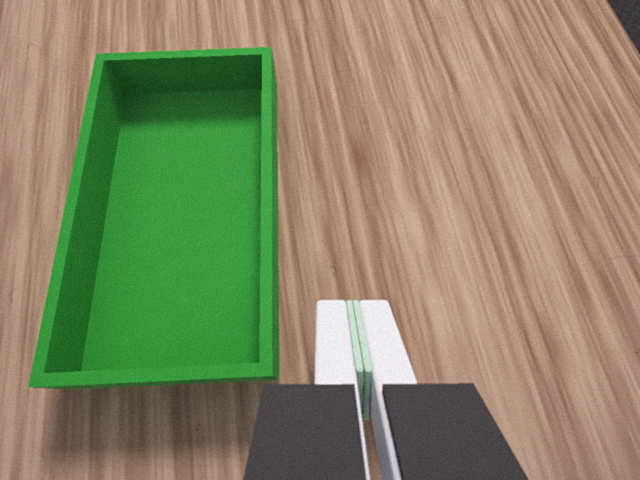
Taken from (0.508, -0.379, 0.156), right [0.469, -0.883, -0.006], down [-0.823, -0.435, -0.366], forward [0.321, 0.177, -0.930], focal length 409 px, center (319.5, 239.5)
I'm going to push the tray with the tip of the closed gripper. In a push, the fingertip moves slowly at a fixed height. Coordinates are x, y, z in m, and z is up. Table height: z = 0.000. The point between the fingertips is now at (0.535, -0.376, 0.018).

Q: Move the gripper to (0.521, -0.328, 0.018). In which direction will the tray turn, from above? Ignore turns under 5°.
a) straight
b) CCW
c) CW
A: c

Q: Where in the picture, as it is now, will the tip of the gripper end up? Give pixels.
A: (210, 291)

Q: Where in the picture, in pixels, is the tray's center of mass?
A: (183, 207)

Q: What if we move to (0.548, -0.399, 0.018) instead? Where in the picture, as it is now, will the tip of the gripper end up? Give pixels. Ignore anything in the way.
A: (433, 318)

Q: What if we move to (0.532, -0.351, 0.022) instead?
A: (282, 290)

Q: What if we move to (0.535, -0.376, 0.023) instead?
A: (353, 317)

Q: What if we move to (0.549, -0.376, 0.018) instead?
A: (369, 284)
